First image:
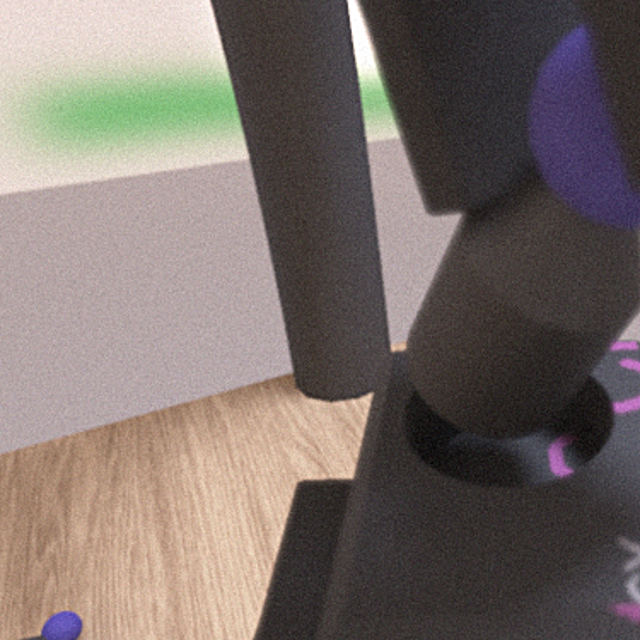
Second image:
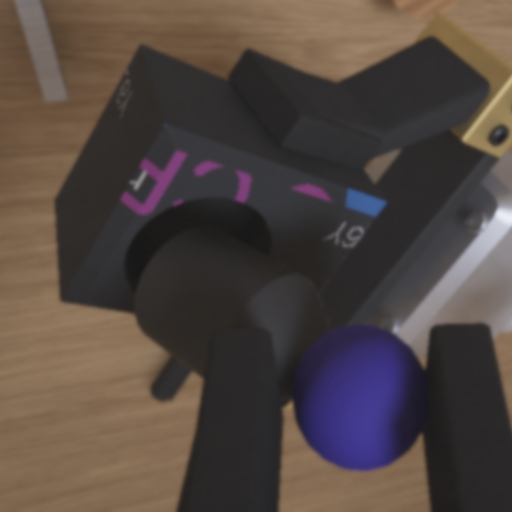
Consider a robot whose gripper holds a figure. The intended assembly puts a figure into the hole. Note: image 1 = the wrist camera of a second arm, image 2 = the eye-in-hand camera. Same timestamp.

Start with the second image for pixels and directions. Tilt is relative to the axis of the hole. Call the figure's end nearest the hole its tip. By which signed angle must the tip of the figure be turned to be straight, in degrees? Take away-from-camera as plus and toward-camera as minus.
-6°
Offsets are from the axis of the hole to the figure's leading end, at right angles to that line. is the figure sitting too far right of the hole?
no
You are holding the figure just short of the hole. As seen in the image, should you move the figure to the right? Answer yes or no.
Yes
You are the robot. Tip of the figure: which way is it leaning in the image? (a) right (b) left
b
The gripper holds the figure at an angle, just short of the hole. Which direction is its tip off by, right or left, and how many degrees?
Left, 29 degrees
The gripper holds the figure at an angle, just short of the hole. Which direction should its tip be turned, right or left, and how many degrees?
Right, 29 degrees
